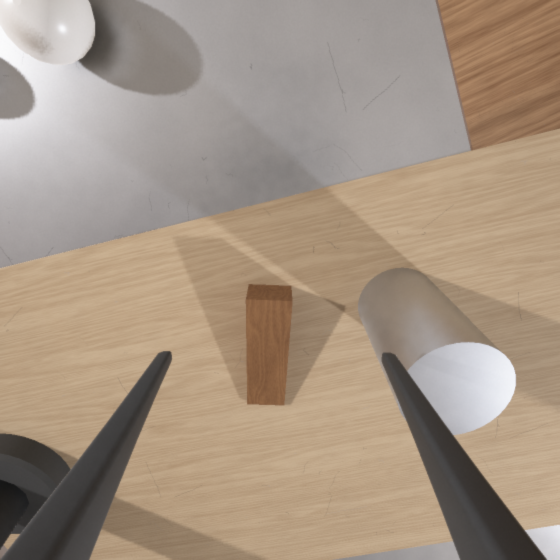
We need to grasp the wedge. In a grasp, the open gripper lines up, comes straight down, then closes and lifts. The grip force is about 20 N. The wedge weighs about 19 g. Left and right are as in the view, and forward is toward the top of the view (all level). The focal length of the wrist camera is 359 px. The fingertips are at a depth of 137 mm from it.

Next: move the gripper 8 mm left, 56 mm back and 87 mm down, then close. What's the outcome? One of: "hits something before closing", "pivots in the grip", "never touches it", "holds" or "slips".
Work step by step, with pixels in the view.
Open fingertips: (205, 350) and (325, 351)
Their height above the table: 6 mm
Way in: clear.
The fingers overlap it by 7 mm from their tips.
Width at the pads: 26 mm
Once gripped, the pads press on it head-on.
Weight: about 19 g
Center of mass: (268, 338), 10 mm horizontally from the middle of where it's gripped
The pads can hold that.
Answer: holds

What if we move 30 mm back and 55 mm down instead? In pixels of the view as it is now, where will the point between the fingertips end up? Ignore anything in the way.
(277, 343)

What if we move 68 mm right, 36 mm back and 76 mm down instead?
(388, 332)

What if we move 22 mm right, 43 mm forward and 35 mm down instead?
(328, 222)

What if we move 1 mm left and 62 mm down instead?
(276, 289)

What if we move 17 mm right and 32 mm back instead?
(318, 420)

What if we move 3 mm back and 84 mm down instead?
(277, 278)

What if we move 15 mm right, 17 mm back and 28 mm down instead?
(308, 351)

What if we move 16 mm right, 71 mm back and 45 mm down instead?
(305, 413)
